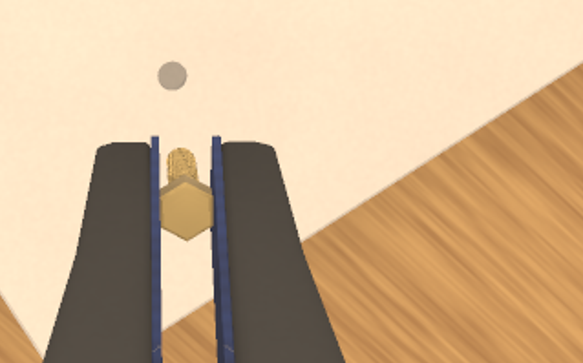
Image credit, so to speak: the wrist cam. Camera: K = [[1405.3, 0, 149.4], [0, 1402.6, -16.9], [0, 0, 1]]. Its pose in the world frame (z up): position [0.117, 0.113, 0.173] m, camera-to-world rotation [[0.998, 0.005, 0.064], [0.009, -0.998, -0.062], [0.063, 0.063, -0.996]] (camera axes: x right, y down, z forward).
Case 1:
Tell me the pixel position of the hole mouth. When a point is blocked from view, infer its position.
x=172, y=76

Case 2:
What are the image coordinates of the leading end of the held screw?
x=181, y=161

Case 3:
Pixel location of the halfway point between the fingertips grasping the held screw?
x=184, y=170

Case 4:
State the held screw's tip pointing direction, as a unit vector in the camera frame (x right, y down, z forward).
[0.00, -0.13, 0.99]

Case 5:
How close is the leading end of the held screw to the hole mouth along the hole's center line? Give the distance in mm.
Can't tell exactly when looking along the axis: roughly 11 to 29 mm. A look from the side would settle it.

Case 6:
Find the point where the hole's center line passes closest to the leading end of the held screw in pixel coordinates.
x=189, y=103

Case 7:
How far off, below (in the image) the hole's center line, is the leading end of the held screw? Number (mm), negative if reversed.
+5.8

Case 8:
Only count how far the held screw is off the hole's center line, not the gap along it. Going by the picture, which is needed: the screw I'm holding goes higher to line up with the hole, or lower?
higher

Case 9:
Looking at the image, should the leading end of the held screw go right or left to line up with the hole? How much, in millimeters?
0.8 mm right

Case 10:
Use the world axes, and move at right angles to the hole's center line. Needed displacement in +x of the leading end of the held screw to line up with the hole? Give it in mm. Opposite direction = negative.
+0.8

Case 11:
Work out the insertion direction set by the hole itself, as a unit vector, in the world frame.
[0.00, 0.00, -1.00]

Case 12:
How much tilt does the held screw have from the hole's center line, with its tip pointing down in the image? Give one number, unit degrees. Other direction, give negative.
-3.7

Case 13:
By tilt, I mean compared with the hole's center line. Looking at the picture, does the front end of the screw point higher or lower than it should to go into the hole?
higher

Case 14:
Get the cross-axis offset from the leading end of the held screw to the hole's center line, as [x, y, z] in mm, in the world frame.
[0.8, 5.8, 0.0]

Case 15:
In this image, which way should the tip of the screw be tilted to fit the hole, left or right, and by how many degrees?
Left, 3.4 degrees

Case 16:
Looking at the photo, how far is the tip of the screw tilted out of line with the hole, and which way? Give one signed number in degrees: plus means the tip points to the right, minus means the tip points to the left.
3.4°

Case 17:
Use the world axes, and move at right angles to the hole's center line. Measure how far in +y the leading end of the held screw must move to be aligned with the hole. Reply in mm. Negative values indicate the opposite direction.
+5.8
